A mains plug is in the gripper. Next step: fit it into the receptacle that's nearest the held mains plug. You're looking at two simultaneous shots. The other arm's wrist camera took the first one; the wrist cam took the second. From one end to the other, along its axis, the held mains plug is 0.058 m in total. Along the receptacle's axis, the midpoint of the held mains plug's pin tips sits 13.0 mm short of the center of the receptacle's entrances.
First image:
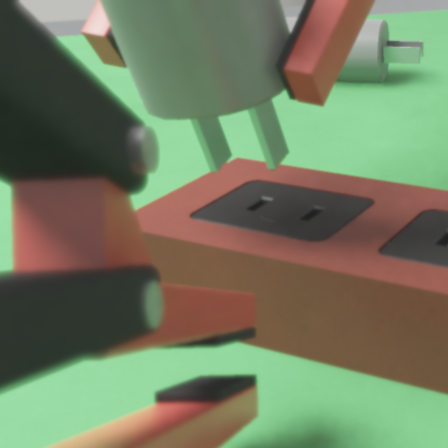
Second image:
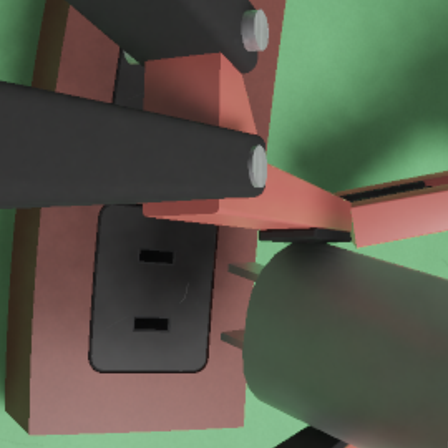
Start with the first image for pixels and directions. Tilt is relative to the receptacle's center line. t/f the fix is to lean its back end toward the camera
false
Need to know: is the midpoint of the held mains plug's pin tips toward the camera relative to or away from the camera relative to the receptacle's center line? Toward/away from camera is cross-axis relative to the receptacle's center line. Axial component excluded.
Toward
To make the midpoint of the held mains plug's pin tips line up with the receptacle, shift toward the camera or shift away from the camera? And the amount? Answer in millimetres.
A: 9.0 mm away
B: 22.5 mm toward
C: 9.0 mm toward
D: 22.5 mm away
A
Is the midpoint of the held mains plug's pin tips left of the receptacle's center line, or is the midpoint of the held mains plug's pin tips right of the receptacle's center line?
Left
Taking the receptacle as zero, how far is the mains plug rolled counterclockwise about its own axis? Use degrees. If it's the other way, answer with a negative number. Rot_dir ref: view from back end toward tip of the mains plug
4
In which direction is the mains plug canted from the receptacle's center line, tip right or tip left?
Right
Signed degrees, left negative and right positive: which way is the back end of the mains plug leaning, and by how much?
-14°
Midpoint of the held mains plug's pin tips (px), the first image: (250, 163)
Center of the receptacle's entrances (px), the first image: (284, 208)
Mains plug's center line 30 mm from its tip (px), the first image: (195, 10)
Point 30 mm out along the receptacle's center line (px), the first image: (275, 62)
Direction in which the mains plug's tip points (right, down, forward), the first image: [0.23, 0.81, 0.54]
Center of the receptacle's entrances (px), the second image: (154, 290)
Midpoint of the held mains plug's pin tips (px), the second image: (236, 300)
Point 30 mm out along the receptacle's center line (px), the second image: (227, 308)
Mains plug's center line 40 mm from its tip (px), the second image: (406, 366)
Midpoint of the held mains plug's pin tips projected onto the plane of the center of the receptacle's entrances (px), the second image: (204, 293)
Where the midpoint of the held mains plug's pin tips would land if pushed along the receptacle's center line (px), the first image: (255, 227)
